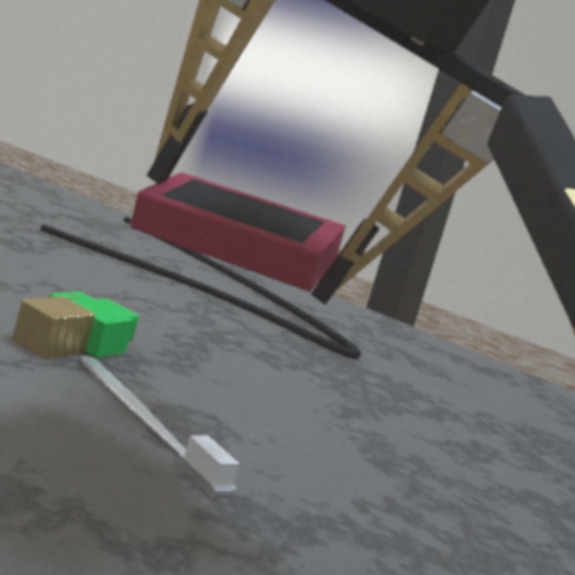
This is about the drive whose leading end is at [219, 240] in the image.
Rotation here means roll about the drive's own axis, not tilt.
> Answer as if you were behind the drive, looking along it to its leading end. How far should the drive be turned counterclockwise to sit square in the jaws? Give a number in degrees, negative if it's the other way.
18
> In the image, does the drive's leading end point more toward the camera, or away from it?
Toward
